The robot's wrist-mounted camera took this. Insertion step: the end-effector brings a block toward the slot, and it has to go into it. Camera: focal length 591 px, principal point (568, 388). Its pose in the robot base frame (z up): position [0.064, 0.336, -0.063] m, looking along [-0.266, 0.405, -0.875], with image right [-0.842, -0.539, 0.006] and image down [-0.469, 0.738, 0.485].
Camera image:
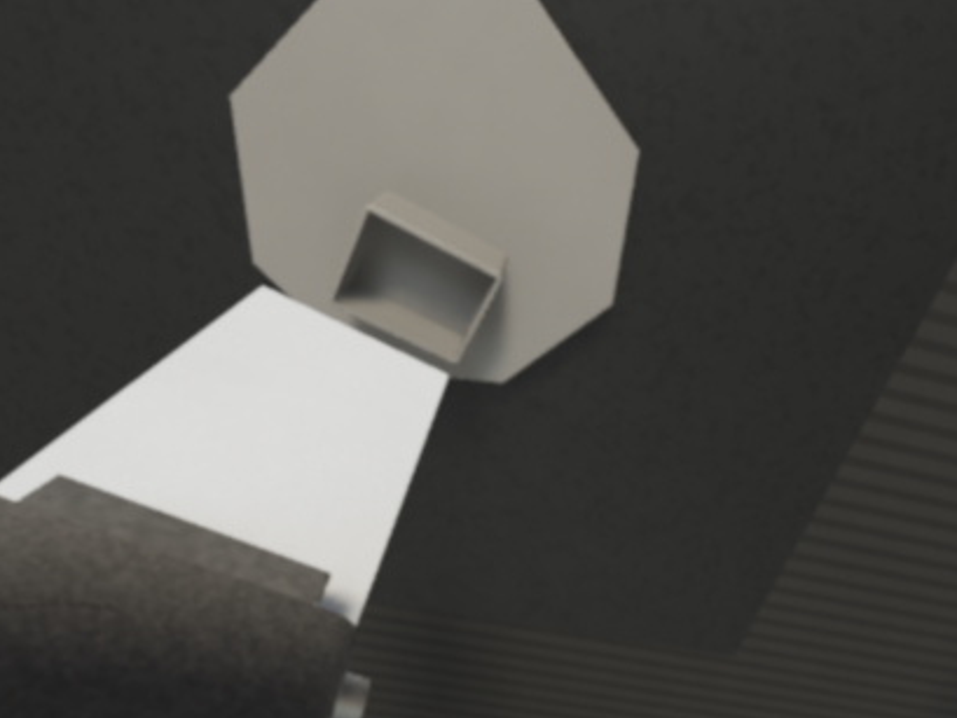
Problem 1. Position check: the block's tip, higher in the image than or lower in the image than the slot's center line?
higher
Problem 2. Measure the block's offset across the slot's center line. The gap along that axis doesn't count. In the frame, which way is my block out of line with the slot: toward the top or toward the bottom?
top
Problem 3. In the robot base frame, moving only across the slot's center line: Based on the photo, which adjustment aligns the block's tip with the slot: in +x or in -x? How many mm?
2.1 mm -x
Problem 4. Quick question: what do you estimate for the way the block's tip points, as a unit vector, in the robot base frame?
[0.00, 0.00, -1.00]
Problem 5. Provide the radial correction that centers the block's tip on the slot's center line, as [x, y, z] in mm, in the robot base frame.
[-2.1, 1.6, 0.0]
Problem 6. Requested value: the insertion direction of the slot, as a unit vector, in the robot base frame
[0.00, 0.00, -1.00]
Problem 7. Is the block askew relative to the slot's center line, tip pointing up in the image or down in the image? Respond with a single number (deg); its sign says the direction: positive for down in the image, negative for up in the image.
0
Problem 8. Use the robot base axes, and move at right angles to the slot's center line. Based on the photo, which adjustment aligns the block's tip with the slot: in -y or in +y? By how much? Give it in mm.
1.6 mm +y
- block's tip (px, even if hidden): (335, 386)
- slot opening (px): (414, 290)
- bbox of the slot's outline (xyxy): [332, 210, 497, 360]
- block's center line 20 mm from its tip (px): (292, 448)
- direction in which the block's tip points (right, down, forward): [-0.01, -0.48, 0.87]
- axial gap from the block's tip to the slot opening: 59.1 mm
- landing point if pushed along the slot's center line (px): (409, 281)
